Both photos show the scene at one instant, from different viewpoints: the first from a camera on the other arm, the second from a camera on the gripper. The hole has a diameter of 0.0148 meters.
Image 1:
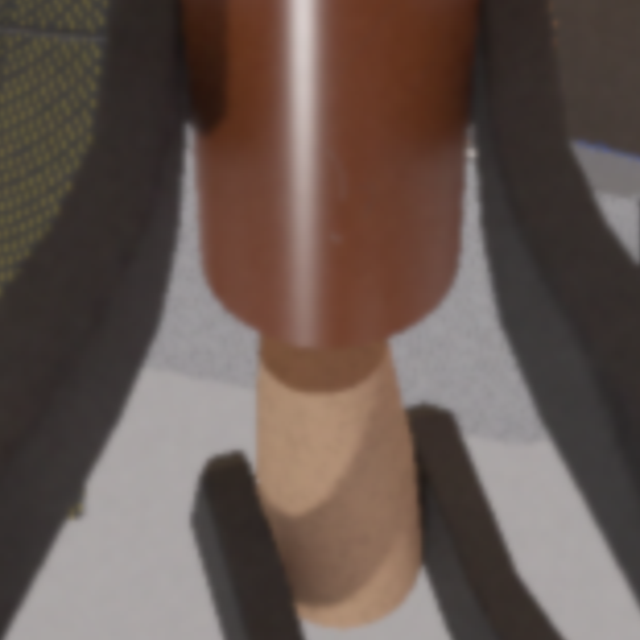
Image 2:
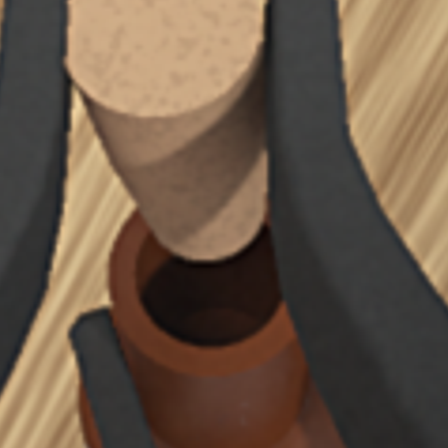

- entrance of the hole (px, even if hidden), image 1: (330, 247)
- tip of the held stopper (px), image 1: (322, 341)
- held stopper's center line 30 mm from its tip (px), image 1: (342, 545)
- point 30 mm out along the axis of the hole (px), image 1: (330, 489)
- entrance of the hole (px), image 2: (210, 273)
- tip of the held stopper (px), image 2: (205, 203)
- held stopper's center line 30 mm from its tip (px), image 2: (162, 37)
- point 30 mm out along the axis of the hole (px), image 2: (197, 140)
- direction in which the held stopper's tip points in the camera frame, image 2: [0.15, 0.55, 0.82]
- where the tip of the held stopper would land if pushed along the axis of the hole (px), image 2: (210, 255)
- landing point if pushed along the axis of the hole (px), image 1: (322, 231)
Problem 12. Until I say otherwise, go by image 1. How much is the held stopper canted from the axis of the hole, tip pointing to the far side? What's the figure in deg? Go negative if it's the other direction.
-2
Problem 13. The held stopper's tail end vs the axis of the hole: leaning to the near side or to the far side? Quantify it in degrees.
far side, 2°
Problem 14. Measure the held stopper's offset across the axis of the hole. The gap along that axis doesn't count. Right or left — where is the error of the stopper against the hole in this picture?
Left
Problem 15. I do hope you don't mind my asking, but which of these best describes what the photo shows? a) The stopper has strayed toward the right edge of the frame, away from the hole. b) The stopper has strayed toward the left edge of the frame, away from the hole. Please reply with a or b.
b
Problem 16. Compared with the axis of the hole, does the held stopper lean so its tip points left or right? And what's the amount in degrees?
left, 3°
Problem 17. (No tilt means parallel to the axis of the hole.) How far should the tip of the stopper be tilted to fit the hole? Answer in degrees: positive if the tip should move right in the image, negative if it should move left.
+3°
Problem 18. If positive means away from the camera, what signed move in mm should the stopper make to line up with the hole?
-1.7 mm
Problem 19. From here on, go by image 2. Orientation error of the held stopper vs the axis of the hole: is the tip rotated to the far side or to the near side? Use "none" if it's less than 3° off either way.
none
